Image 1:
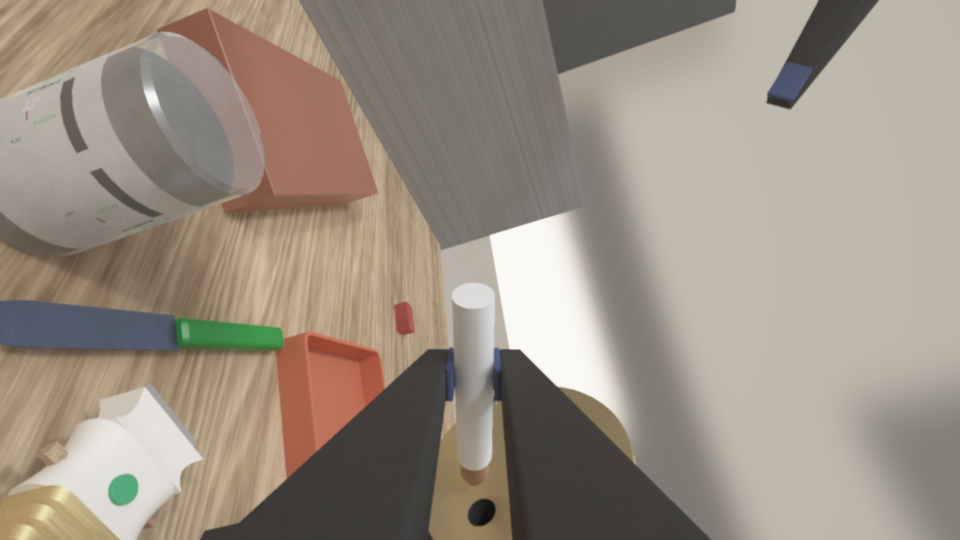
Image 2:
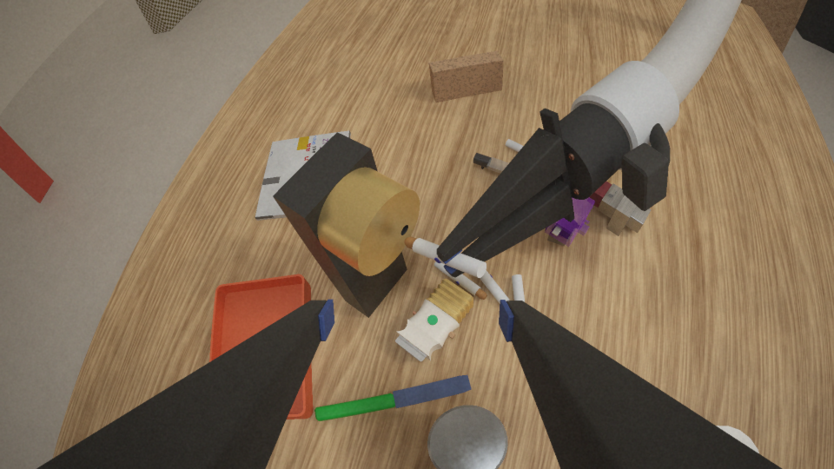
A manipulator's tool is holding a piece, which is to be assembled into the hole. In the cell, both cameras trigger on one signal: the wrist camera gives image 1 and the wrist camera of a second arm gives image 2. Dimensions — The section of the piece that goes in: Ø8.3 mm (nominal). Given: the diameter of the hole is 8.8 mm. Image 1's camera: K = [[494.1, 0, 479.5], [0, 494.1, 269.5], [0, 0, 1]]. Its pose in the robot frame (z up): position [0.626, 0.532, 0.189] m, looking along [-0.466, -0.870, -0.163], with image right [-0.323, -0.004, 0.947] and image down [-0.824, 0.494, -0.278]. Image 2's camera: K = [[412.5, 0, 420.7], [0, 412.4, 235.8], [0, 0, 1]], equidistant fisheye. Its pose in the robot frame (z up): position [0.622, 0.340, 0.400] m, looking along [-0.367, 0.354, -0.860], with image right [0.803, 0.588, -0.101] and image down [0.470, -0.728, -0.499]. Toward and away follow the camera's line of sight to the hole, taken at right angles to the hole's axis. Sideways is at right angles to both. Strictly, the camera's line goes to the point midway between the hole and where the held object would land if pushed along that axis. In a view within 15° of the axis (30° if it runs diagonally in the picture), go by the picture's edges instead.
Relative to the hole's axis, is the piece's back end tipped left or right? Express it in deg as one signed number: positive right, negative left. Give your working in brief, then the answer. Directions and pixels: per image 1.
Tip at (474, 478)
50 mm back along its center line: (473, 346)
If it were straight, that would be at (408, 352)
The difference has a component of 58.6 px right
At about 4.08 px/mm, that's 58.6 / 4.08 = 14.4 mm
Its back end leans asin(14.4 / 50) = 17° that way, so its tip points left
Final answer: 17
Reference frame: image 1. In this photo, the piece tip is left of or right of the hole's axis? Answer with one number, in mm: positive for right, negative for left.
2.8
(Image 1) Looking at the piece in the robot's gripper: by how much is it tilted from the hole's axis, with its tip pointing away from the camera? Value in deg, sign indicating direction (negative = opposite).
9
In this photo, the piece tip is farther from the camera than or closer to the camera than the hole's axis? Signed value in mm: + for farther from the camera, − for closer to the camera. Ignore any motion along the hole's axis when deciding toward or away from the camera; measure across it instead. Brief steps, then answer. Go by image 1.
Image 1: tip at (474, 478), hole at (481, 512)
Image 2: tip at (406, 241), hole at (404, 230)
Let g be the gap along the axis, d the offset away from image 1's camera, and s the offset to the right in image 1
s ≈ 2.8 mm
In image 1 it looks 8.8 mm out along the axis: 0.62 g + 0.78 d - 0.01 s = 8.8
In image 2 it looks 5.2 mm out along the axis: 0.91 g + 0.02 d - 0.41 s = 5.2
Solving: g = 6.8 mm, d = 5.9 mm
Final answer: 5.9
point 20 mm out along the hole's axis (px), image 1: (458, 468)
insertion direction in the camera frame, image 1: [0.32, 0.82, 0.47]
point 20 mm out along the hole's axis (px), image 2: (427, 243)
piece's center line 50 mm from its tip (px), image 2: (462, 262)
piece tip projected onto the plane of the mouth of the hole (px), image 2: (399, 236)
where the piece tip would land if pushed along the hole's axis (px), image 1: (481, 492)
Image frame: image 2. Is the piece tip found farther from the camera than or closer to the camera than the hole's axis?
closer
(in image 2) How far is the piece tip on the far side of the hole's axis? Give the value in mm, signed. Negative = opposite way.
-2.5
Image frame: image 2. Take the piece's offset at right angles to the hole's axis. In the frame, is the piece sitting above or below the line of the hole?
Below
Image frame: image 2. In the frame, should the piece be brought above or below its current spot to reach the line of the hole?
Above
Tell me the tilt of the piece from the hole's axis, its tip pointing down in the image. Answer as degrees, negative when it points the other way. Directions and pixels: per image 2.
8
